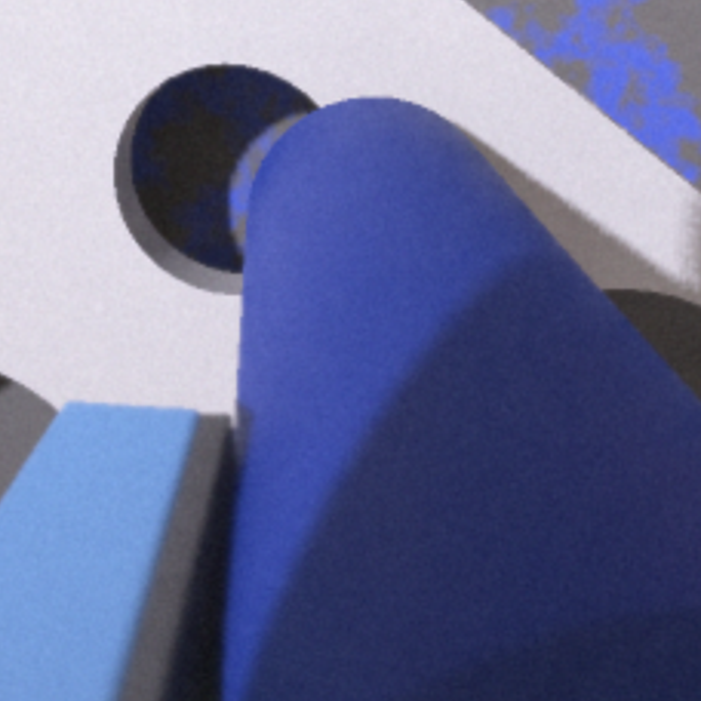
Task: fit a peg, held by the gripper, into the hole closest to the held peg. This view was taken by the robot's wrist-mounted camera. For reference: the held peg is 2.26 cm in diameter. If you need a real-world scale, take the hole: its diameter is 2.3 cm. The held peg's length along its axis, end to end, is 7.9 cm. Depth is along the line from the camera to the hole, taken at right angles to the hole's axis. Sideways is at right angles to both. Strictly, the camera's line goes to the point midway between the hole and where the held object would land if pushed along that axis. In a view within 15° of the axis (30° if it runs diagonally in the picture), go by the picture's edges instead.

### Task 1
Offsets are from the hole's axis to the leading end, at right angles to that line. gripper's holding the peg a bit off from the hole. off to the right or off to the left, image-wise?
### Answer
to the right
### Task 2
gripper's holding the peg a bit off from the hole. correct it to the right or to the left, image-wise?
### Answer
to the left
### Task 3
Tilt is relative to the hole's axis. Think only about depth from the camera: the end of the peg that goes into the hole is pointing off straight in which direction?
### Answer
Away from the camera
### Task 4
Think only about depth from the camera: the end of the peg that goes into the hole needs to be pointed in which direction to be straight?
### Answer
Toward the camera
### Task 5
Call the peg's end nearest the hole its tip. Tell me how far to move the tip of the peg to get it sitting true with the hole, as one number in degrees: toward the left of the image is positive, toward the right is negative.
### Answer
-7°
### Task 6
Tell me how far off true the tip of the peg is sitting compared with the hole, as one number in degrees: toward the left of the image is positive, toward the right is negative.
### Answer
7°
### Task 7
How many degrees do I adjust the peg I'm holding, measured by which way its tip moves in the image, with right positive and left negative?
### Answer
7°
